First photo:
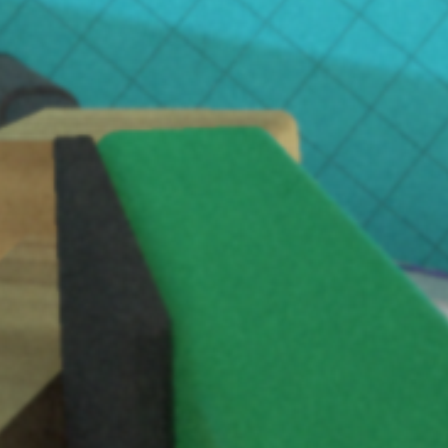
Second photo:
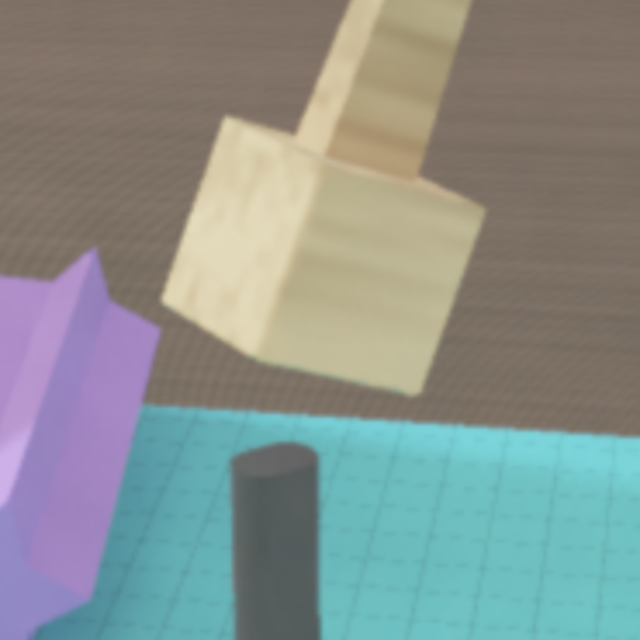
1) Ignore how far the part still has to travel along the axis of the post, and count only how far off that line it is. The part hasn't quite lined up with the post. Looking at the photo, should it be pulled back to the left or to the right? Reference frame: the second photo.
It should be pulled back to the left.
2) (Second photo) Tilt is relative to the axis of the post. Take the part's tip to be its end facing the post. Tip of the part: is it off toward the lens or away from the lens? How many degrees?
Toward the lens, 14°
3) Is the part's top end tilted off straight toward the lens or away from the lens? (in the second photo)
Away from the lens, 14 degrees.
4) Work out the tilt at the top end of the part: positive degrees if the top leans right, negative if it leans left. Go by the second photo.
+20°
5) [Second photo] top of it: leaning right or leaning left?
right
